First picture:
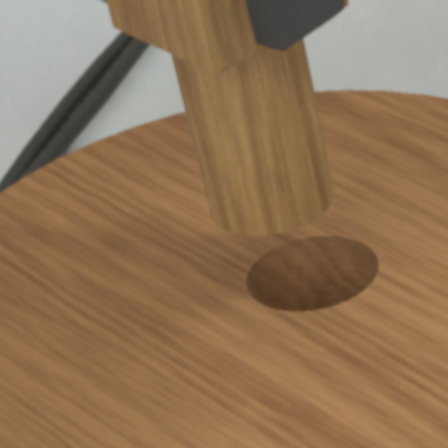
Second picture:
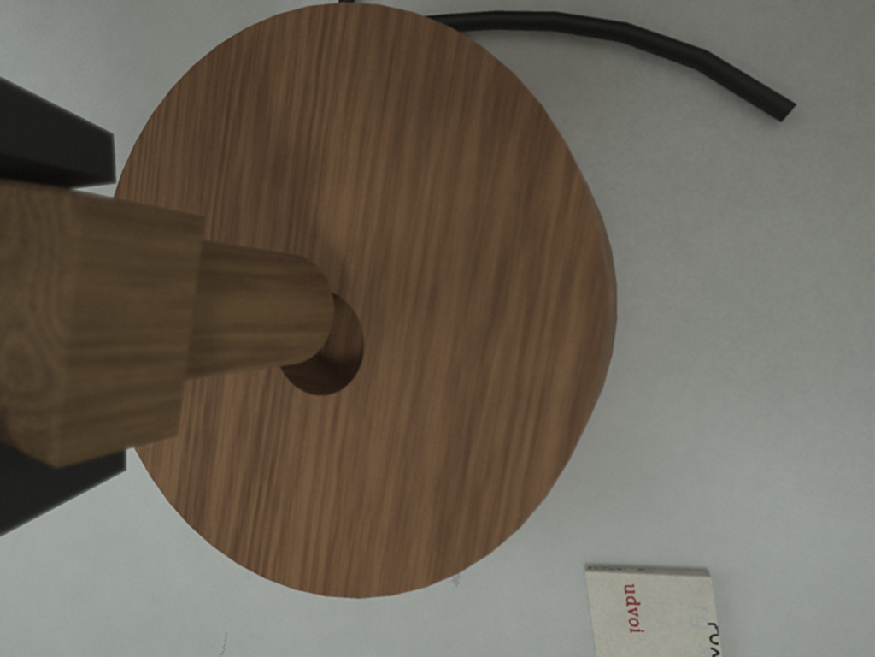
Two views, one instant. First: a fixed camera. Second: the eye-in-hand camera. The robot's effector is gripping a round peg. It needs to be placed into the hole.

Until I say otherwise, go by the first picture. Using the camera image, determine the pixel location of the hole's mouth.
(312,272)
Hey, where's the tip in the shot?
(272,201)
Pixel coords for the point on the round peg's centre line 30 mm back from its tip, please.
(231,20)
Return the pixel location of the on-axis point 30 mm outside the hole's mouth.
(278,97)
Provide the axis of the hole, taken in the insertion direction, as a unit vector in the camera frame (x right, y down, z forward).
[0.08, 0.80, 0.59]
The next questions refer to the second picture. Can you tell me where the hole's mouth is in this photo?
(317,342)
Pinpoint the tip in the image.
(287,309)
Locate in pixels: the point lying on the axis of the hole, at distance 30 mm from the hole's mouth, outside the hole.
(187,359)
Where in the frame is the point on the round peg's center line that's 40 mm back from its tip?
(23,308)
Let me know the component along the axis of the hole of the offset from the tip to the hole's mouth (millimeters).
10 mm
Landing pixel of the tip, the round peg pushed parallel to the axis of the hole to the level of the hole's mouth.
(321,308)
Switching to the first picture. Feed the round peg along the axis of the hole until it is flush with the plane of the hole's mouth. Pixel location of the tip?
(284,258)
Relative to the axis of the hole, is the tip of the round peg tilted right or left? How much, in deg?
Right, 1 degree
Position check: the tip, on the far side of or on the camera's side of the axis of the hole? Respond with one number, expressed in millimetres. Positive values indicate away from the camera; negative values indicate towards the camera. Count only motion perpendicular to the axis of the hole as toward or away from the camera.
5
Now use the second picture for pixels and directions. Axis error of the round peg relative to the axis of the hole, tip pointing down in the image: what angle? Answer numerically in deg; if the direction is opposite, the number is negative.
1
